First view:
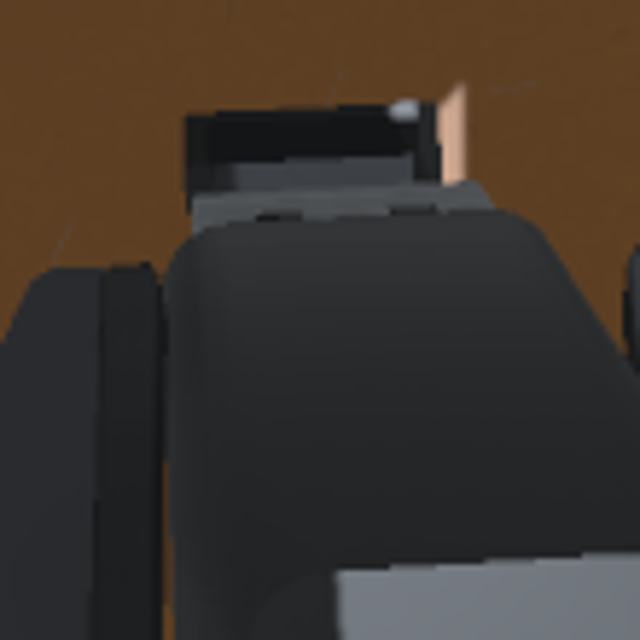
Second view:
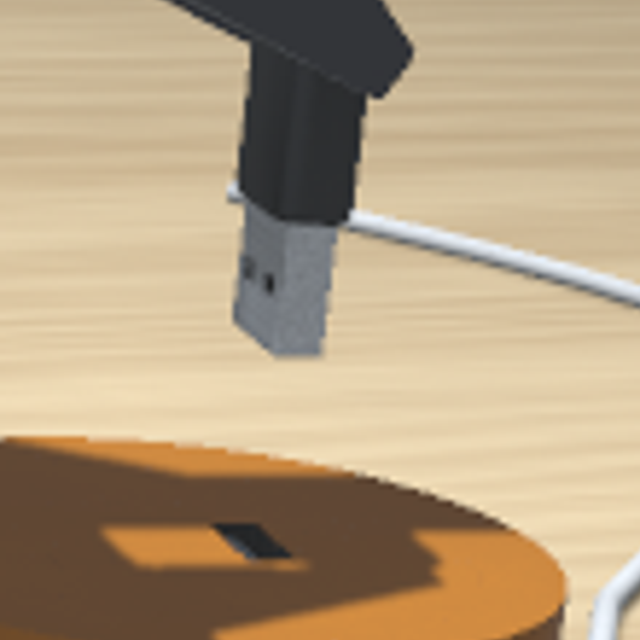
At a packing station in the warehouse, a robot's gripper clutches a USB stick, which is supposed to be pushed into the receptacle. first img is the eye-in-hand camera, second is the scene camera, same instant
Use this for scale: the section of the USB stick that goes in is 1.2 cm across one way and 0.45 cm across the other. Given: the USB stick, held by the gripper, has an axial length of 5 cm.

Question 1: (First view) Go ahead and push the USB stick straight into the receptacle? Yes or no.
Yes. It's lined up and straight, so guide it straight in.
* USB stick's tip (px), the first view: (338, 242)
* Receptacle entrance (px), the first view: (312, 158)
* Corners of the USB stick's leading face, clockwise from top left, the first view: (191, 193), (480, 179), (485, 291), (194, 306)
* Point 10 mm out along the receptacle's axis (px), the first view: (326, 200)
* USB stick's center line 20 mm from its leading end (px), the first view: (378, 366)
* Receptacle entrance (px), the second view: (252, 542)
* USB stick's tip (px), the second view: (276, 341)
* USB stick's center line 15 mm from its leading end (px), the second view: (296, 172)
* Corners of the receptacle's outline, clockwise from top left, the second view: (206, 522), (256, 523), (300, 562), (248, 562)
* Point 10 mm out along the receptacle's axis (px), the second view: (265, 433)
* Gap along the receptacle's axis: 18 mm
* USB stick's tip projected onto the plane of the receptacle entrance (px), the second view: (252, 542)
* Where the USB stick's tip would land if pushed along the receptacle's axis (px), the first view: (312, 159)
